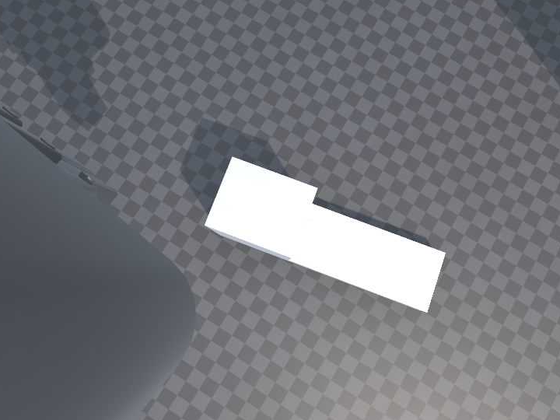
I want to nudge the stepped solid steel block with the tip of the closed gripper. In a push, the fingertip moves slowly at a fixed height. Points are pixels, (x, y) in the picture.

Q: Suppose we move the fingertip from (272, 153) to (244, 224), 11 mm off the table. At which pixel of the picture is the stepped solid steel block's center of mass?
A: (297, 228)

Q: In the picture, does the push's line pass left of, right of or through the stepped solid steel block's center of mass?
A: Left of it

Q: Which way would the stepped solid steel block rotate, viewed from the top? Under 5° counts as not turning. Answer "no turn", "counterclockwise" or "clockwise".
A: counterclockwise
